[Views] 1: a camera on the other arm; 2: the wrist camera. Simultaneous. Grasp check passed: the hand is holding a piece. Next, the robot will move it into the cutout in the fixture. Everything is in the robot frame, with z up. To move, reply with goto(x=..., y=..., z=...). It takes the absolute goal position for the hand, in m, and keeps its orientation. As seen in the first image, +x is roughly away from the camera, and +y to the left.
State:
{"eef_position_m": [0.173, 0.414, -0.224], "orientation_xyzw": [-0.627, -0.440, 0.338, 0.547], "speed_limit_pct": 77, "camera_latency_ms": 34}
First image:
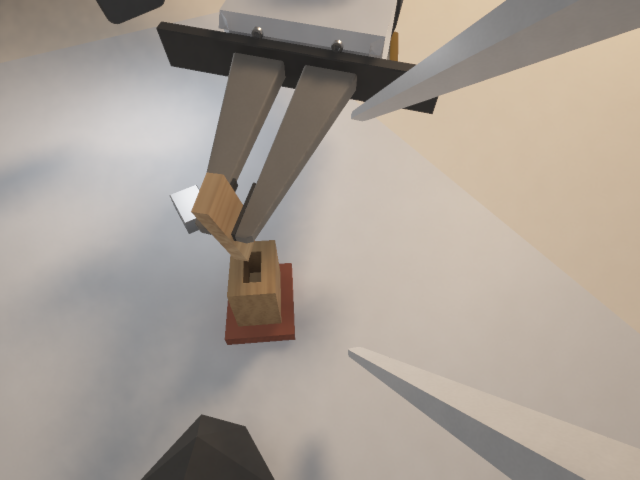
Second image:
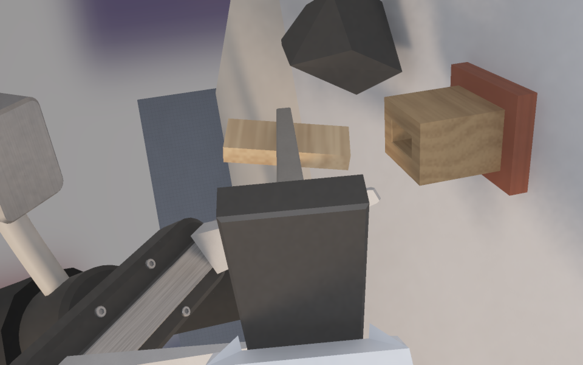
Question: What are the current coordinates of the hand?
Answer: [0.173, 0.414, -0.224]
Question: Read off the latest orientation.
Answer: [-0.627, -0.440, 0.338, 0.547]
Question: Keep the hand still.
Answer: goto(x=0.173, y=0.414, z=-0.224)
